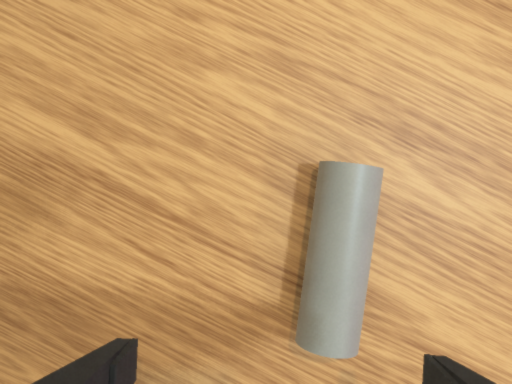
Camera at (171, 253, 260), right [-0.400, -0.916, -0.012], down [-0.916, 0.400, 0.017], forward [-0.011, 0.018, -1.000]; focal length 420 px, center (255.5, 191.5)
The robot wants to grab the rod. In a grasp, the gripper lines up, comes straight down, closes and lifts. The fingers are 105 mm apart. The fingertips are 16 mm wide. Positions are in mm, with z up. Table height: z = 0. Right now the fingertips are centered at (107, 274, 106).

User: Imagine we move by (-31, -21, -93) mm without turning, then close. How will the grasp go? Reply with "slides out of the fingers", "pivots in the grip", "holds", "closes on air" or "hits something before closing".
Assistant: holds
